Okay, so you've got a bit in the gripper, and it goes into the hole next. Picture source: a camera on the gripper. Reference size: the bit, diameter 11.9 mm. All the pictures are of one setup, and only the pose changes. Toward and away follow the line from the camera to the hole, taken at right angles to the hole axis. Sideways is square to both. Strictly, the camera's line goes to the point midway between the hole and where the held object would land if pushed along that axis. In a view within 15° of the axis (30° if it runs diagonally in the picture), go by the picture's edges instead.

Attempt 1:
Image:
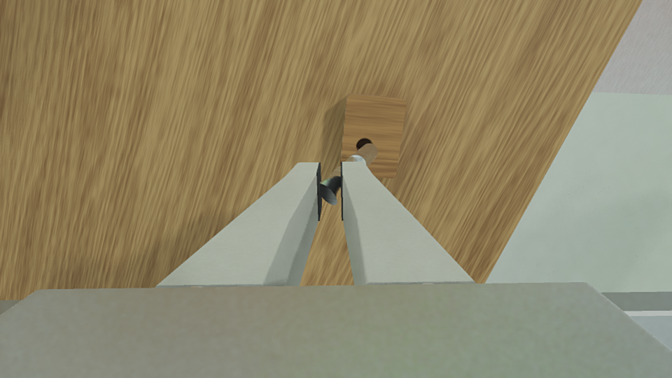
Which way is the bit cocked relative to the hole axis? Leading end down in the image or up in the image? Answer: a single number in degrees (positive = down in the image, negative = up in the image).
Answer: 1

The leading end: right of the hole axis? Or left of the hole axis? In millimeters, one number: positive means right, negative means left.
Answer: 1.9

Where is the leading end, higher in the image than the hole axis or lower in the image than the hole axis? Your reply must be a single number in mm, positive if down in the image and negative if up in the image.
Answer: -1.2

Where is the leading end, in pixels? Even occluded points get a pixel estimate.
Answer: (369, 151)

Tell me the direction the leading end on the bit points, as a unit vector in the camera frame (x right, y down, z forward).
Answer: [0.25, -0.26, 0.93]

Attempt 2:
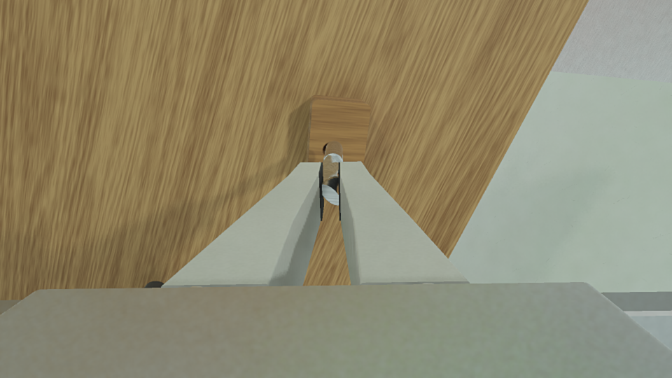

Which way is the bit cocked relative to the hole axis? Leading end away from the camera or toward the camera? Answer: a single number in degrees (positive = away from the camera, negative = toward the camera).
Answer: 7

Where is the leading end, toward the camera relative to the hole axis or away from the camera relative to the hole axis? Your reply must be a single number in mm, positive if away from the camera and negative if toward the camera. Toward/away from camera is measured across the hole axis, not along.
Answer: -8.2

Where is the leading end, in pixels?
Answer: (334, 148)

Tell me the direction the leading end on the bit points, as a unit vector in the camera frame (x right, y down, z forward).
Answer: [0.01, -0.28, 0.96]

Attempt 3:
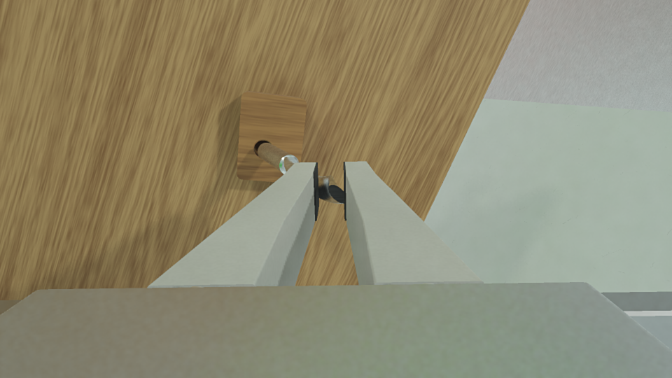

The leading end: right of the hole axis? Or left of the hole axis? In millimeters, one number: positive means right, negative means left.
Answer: 1.7

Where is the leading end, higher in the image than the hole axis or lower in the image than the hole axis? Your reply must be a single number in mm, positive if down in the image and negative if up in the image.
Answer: -0.6

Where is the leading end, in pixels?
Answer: (265, 151)

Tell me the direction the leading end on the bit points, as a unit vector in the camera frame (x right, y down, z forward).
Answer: [-0.44, -0.25, 0.86]

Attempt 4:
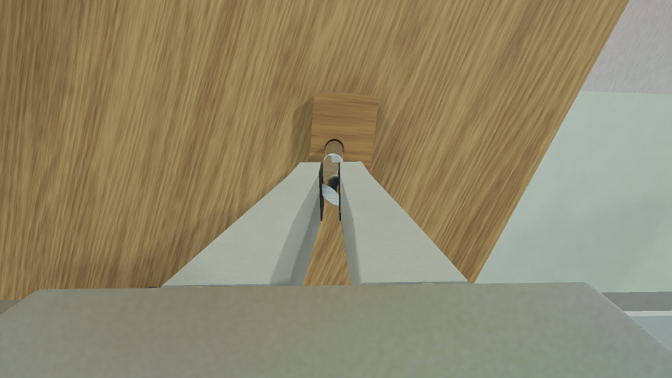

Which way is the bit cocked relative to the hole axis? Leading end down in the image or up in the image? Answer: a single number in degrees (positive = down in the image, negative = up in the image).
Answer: 0

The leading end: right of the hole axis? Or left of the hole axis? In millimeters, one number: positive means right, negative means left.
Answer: 0.0

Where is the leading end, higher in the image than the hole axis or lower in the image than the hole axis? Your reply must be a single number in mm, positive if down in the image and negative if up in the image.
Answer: 0.0

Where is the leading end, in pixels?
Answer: (334, 148)

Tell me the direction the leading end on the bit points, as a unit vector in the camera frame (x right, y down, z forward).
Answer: [0.01, -0.28, 0.96]

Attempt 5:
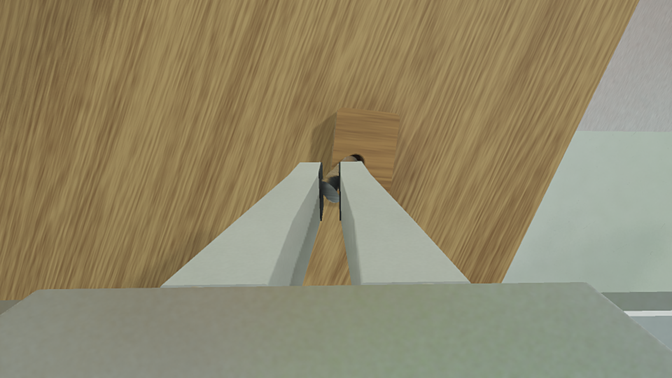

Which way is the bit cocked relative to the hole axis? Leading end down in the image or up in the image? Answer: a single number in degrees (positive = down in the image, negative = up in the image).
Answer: 0

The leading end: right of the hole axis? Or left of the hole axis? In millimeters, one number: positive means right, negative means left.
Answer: -4.3

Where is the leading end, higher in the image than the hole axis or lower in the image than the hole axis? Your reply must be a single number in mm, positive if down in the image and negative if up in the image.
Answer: 0.3

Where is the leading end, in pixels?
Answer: (350, 164)

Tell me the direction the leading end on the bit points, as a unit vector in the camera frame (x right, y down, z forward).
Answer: [0.12, -0.17, 0.98]

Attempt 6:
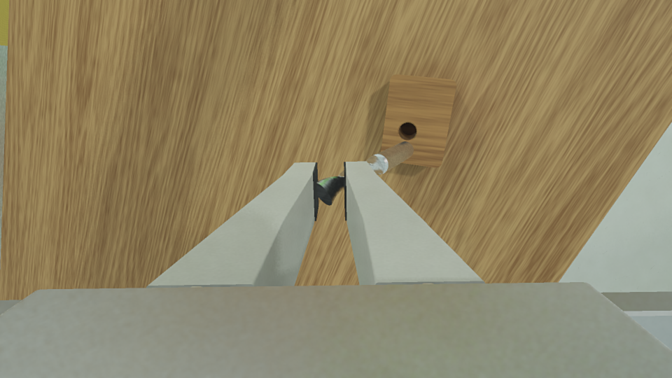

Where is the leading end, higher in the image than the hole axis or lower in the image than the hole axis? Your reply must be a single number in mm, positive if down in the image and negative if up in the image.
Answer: 10.0

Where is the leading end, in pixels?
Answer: (405, 149)

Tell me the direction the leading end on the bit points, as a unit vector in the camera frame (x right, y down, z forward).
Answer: [0.47, -0.26, 0.84]

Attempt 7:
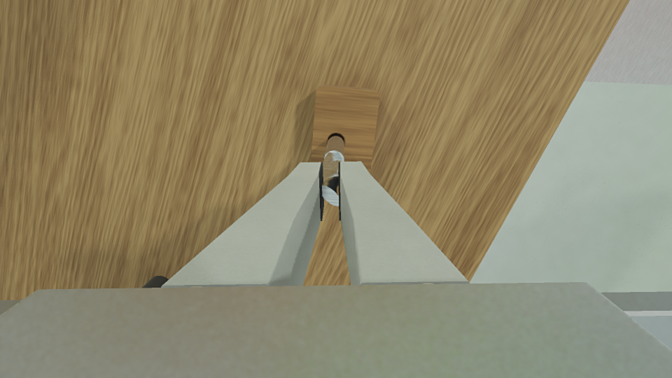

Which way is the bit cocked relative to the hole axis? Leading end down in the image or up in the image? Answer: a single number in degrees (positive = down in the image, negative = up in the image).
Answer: 0

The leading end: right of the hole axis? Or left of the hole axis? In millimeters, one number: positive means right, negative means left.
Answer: 0.1

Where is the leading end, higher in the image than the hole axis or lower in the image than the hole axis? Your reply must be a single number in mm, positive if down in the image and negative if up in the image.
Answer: 0.1

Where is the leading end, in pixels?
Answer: (335, 144)

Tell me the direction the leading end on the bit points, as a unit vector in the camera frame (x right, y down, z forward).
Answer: [0.02, -0.31, 0.95]

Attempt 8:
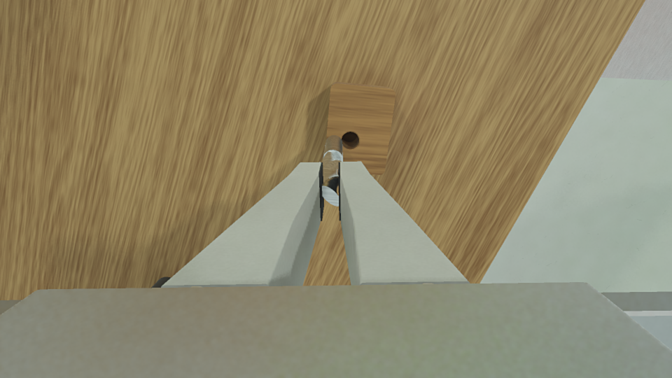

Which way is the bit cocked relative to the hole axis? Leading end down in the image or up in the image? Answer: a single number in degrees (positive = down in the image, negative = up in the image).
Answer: 0

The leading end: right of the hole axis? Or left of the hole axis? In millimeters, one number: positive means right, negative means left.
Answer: -11.7

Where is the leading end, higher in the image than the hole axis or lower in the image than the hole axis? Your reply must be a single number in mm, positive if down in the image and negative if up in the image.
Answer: 1.1

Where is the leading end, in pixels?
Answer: (334, 143)

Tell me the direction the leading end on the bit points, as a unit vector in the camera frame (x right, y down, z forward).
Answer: [0.01, -0.32, 0.95]
